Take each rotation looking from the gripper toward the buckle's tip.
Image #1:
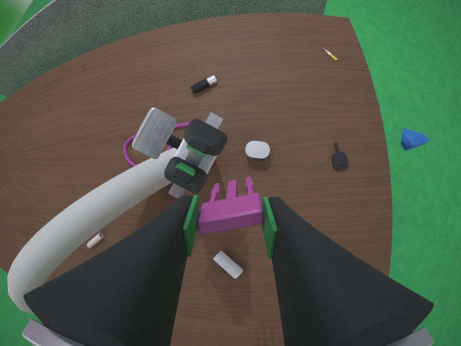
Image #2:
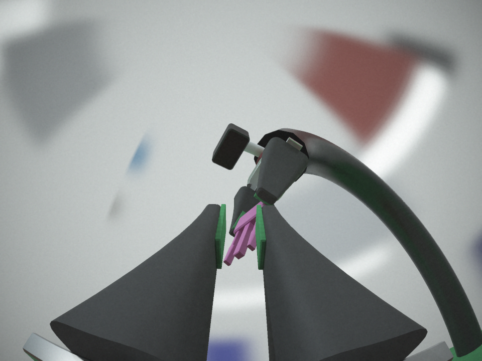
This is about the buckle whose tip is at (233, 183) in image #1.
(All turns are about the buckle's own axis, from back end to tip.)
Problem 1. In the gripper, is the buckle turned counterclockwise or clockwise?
counterclockwise
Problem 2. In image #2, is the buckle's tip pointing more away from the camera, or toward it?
toward
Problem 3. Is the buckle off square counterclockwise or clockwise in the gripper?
counterclockwise
